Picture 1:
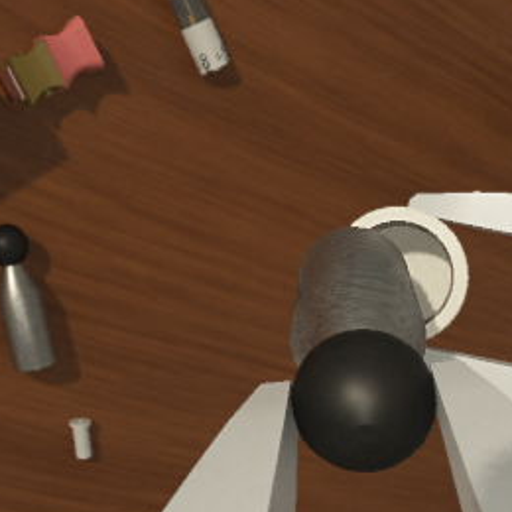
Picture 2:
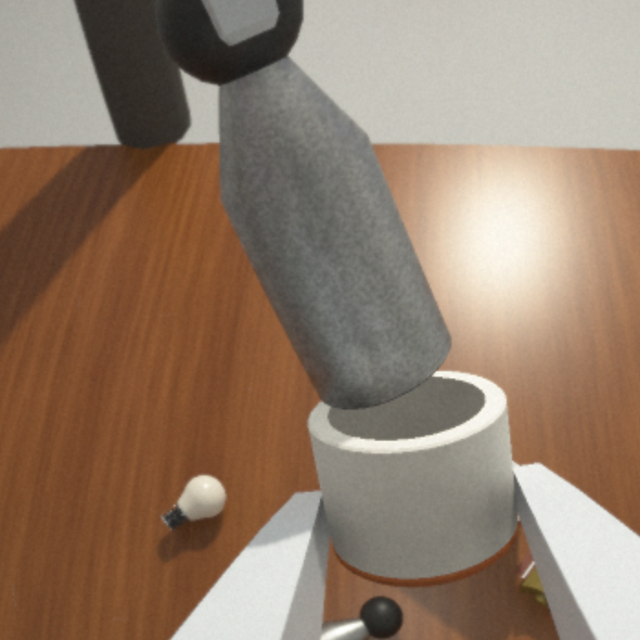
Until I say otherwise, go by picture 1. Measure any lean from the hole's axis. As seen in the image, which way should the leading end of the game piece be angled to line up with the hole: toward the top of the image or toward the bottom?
bottom
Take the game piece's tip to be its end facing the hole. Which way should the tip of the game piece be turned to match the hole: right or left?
Right
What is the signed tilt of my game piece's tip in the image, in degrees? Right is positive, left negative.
-6°
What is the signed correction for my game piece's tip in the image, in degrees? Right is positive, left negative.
6°
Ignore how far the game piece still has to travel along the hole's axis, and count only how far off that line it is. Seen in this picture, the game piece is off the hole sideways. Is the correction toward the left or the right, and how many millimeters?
Toward the right, 9.6 mm
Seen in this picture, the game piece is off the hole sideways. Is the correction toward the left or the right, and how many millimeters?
Toward the right, 9.6 mm
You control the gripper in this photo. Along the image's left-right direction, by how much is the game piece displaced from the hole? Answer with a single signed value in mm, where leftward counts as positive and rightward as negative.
+9.6 mm
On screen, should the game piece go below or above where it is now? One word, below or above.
above
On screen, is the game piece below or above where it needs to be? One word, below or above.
below
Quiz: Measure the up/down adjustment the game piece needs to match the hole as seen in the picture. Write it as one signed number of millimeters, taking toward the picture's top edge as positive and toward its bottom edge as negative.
+0.9 mm
